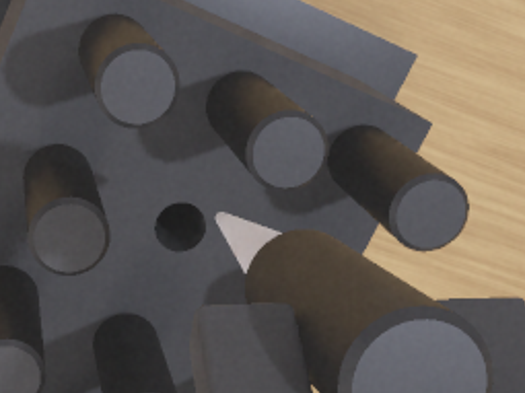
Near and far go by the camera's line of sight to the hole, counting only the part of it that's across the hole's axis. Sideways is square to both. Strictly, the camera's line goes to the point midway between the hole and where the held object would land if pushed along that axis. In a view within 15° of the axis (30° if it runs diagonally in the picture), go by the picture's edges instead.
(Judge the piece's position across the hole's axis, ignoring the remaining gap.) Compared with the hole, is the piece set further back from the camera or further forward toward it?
Further forward
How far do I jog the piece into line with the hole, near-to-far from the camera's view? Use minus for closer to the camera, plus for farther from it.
+14.2 mm
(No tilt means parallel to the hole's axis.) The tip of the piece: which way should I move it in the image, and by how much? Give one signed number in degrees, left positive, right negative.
-4°
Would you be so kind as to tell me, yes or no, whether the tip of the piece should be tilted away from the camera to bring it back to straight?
No
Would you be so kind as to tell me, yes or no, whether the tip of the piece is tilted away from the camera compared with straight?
Yes
